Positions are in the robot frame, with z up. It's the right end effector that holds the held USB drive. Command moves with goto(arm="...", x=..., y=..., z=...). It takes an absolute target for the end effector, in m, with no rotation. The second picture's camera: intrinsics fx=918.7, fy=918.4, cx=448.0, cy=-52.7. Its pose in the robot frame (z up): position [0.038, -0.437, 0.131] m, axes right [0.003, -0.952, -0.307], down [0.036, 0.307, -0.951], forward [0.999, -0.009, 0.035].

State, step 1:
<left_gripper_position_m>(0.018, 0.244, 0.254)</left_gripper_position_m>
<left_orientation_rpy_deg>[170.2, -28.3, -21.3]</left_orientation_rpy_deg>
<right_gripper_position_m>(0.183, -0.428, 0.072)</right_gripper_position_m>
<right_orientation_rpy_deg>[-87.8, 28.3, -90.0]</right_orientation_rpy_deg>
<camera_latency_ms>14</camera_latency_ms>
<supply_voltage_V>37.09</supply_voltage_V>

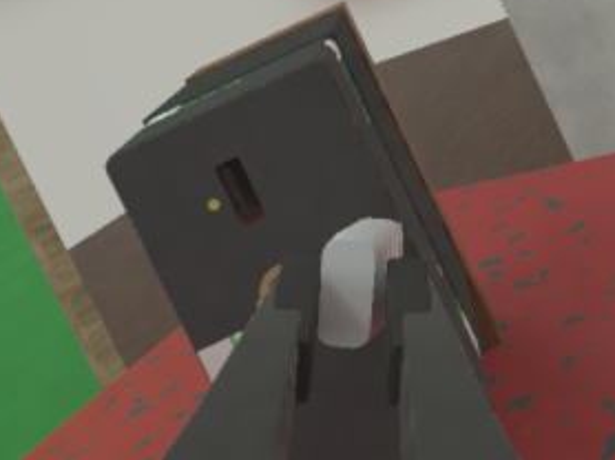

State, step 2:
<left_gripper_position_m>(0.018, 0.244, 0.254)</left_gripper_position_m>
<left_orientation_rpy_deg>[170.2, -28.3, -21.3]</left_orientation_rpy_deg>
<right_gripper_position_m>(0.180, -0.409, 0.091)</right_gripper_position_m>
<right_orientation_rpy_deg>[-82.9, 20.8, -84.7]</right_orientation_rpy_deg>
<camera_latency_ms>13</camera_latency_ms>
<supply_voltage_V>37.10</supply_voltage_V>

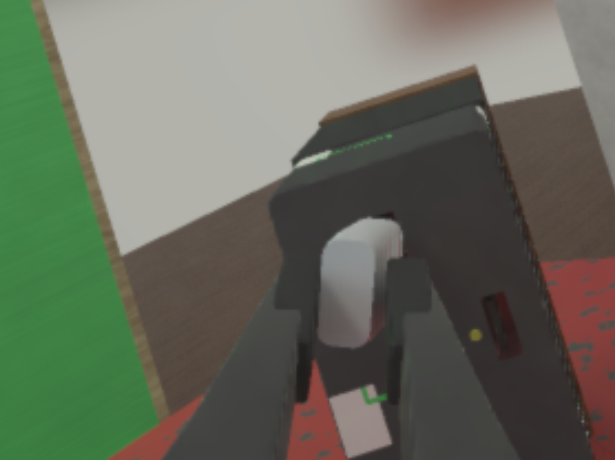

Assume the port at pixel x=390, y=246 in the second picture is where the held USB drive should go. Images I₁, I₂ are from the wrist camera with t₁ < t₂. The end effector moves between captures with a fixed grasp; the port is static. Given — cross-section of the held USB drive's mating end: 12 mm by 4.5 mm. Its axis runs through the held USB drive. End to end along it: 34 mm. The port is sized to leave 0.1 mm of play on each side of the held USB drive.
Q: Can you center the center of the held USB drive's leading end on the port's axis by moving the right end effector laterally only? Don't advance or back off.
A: goto(arm="right", x=0.180, y=-0.409, z=0.091)
